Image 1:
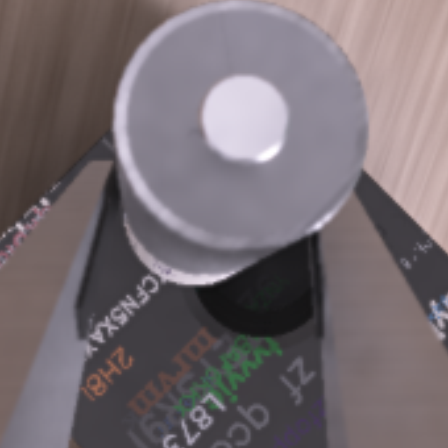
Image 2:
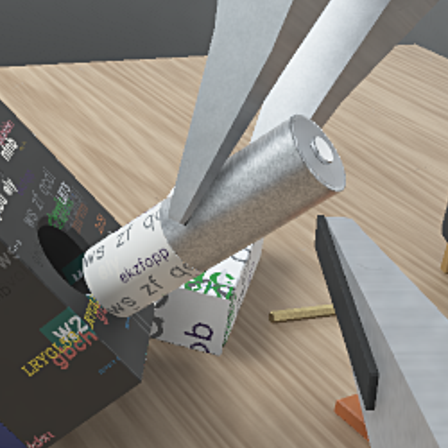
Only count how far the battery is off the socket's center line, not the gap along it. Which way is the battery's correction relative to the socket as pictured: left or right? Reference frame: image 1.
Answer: Right
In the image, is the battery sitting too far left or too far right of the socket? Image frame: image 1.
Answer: Left
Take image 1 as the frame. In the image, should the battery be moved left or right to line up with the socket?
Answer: Right
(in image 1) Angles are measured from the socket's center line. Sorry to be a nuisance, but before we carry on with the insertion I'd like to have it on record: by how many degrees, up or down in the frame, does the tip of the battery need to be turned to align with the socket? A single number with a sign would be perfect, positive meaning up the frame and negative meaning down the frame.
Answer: +9°
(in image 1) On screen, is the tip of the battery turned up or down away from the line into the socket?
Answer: down
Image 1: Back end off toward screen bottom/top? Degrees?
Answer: Toward screen top, 9°
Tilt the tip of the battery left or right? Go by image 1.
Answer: Right
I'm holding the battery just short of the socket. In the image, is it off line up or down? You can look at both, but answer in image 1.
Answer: up
